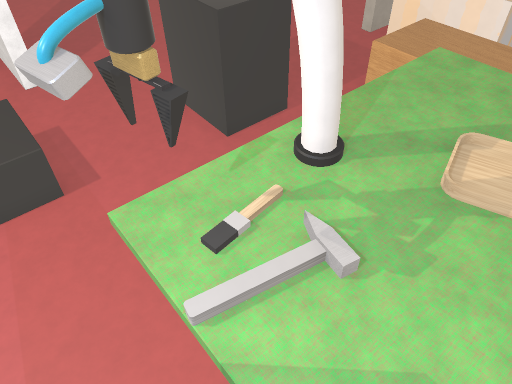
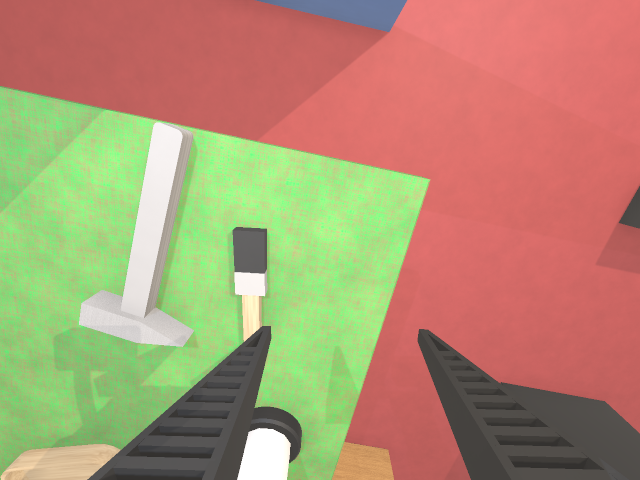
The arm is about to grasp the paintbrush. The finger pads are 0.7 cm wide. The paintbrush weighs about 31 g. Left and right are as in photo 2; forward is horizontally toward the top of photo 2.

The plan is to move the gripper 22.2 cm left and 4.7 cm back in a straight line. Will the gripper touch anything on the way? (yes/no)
no
